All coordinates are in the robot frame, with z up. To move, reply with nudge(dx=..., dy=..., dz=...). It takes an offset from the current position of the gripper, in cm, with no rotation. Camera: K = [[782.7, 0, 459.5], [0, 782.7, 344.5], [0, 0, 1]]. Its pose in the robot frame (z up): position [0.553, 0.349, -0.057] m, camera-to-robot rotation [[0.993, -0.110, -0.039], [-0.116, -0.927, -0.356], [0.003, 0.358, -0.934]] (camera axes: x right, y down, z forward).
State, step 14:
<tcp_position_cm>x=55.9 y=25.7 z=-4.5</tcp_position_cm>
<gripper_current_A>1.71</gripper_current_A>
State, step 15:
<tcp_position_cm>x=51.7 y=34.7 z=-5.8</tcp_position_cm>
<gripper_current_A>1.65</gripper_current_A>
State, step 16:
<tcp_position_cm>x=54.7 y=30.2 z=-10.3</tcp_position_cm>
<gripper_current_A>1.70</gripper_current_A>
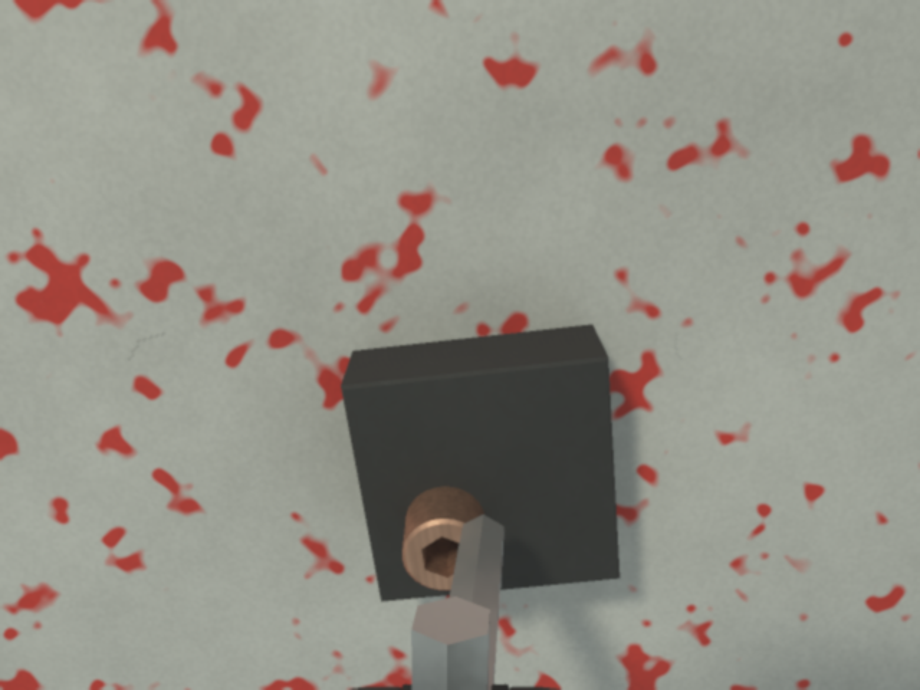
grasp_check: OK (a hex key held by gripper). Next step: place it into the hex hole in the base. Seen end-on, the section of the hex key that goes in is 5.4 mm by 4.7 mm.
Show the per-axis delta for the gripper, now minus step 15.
x=3.0 y=-4.5 z=-4.5

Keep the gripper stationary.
nudge(dx=0.0, dy=0.0, dz=0.0)

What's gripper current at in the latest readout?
1.70 A
